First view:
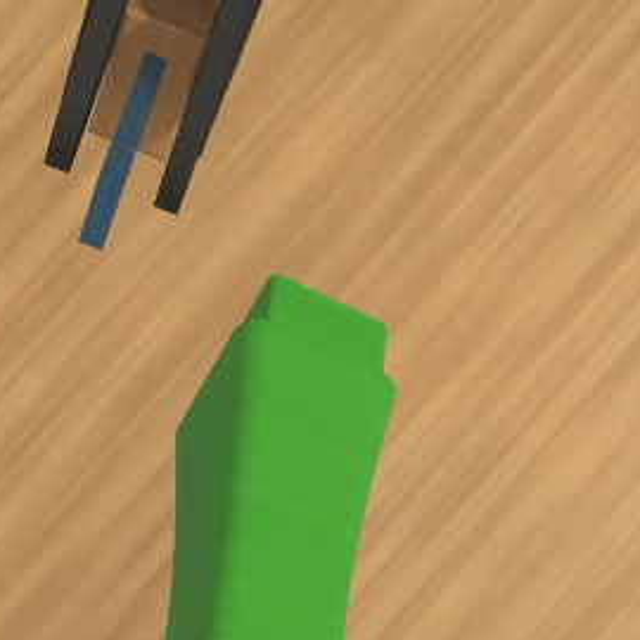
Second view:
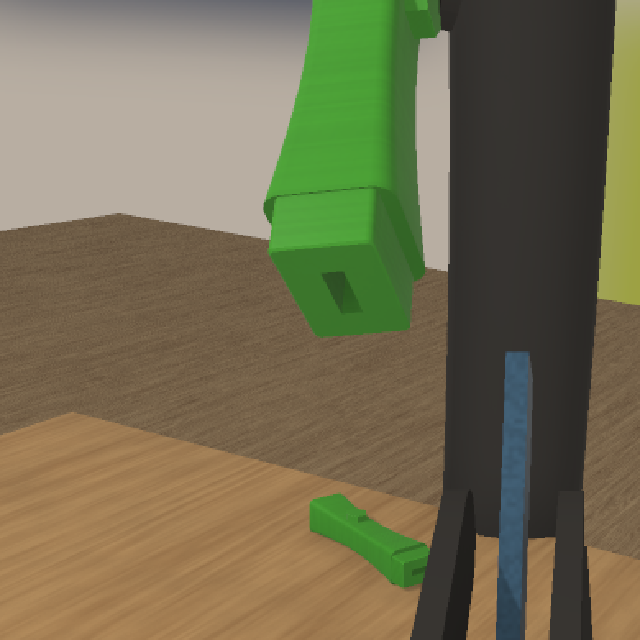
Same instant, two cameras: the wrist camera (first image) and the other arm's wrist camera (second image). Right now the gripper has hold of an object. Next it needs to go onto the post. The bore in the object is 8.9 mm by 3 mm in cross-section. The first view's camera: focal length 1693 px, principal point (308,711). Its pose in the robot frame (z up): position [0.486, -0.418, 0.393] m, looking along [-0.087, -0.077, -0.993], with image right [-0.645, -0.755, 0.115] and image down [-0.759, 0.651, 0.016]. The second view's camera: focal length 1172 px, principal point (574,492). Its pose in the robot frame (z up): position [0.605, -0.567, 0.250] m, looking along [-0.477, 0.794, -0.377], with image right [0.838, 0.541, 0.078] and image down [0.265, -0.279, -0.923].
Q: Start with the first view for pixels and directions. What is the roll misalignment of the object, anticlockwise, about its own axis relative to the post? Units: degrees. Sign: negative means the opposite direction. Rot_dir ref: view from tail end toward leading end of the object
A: -6
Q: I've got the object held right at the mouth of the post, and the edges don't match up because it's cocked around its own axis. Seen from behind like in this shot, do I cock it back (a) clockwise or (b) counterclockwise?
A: b
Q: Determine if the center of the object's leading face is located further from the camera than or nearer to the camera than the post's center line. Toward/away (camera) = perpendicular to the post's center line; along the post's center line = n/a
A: further
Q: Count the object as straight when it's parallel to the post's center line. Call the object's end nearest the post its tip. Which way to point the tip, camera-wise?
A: Away from the camera.
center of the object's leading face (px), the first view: (290,364)
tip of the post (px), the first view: (101,210)
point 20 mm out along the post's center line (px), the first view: (72,290)
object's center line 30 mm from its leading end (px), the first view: (263,560)
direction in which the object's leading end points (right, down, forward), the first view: [0.08, -0.75, 0.66]
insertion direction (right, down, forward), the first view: [0.05, -0.62, 0.78]
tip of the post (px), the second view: (519,365)
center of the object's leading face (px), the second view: (342,293)
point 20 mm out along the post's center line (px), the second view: (524,221)
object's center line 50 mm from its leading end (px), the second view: (367,20)
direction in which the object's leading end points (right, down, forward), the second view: [0.01, 0.89, -0.45]
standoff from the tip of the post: 0.0114 m
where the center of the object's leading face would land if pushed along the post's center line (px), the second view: (335,375)
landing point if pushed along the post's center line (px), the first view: (296,316)
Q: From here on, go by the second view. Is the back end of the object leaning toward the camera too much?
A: No
